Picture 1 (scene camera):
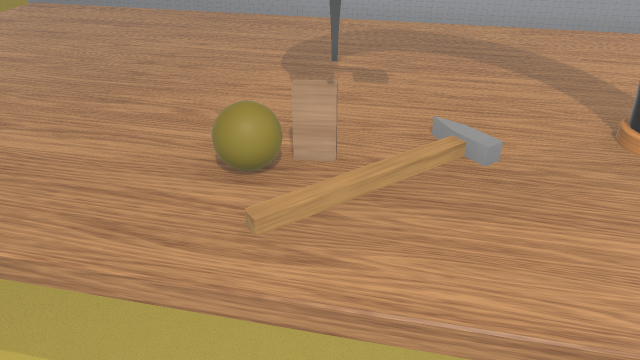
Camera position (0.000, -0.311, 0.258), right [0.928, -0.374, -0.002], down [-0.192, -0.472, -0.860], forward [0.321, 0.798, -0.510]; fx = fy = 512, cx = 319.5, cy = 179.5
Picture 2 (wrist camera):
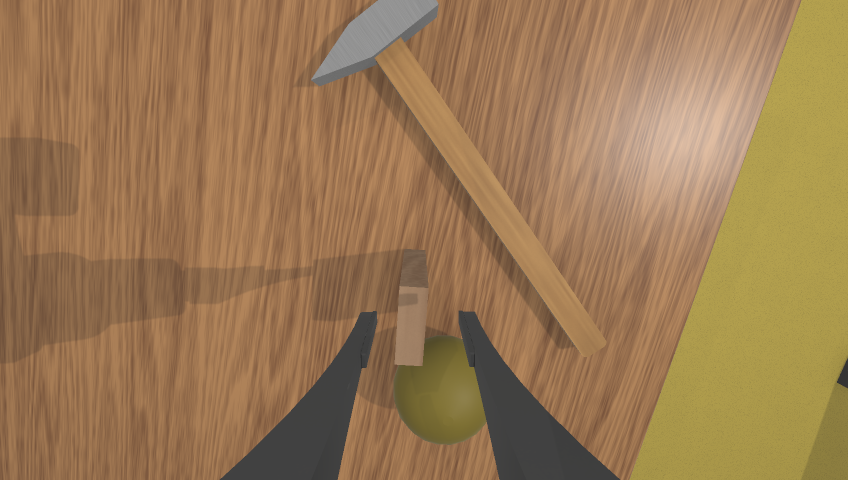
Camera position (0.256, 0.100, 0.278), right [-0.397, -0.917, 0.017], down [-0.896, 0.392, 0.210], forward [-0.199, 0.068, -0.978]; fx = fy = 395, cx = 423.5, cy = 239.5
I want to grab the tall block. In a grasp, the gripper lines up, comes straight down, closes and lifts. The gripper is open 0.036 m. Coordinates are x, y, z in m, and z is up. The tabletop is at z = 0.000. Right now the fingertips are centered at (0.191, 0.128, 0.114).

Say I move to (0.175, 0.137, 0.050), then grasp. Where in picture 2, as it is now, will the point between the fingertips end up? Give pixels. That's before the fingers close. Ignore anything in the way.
(415, 302)

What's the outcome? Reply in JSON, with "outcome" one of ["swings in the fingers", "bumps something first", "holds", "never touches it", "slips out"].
{"outcome": "holds"}
